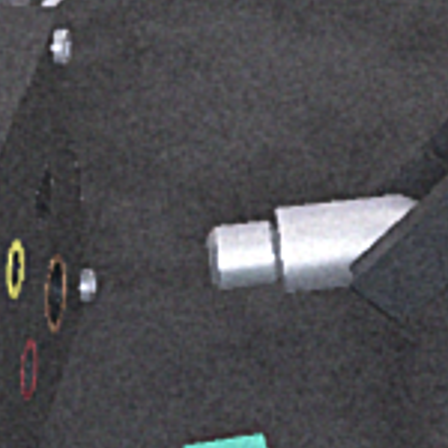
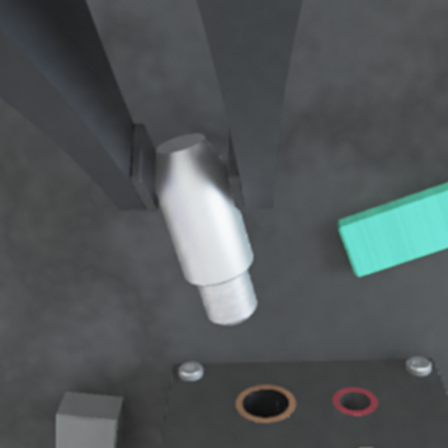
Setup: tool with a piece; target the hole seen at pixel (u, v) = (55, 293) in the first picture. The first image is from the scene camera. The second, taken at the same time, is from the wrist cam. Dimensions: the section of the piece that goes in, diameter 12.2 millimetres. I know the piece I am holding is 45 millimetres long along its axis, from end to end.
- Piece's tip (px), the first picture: (209, 259)
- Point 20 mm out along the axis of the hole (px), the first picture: (155, 299)
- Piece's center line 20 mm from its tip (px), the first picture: (310, 247)
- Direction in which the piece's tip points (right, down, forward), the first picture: [-0.99, 0.11, 0.01]
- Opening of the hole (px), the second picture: (265, 403)
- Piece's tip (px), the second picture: (234, 314)
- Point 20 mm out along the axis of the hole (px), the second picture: (264, 337)
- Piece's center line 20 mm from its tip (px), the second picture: (211, 243)
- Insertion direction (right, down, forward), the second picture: [0.03, 0.93, 0.36]
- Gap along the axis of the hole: 3.0 cm
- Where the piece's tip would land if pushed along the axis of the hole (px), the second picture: (238, 416)
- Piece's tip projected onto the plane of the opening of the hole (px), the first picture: (60, 250)
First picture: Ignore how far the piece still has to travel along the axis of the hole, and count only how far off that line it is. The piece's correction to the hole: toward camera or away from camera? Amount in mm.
Toward camera, 2 mm.
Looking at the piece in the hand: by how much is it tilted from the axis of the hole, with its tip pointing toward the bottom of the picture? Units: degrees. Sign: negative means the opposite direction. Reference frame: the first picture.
10
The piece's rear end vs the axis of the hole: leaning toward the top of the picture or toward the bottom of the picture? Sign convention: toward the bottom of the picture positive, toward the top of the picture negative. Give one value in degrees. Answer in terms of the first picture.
-10
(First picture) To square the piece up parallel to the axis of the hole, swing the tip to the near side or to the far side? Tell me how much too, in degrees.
9° to the far side
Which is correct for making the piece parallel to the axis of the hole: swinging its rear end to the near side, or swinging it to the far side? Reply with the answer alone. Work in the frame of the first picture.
Near side
